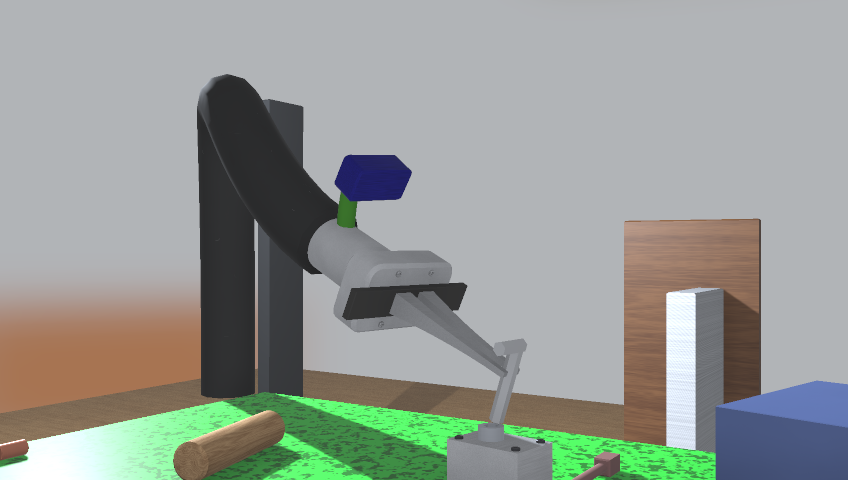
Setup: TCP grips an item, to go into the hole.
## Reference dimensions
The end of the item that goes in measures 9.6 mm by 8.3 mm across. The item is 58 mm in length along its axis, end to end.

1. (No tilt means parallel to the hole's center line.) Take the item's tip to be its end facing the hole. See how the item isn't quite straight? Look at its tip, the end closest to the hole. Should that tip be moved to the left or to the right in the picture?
Right

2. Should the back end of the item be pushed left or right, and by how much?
Left, 14°

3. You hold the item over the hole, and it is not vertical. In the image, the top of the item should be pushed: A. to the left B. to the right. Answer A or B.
A

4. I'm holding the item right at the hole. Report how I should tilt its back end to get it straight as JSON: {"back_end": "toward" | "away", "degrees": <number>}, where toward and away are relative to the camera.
{"back_end": "away", "degrees": 12}

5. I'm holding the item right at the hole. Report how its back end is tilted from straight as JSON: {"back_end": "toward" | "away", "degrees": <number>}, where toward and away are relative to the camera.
{"back_end": "toward", "degrees": 12}

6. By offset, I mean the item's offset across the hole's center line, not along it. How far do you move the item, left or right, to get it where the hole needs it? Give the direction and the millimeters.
3.2 mm left

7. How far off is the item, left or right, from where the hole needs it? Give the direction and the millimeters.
3.2 mm right
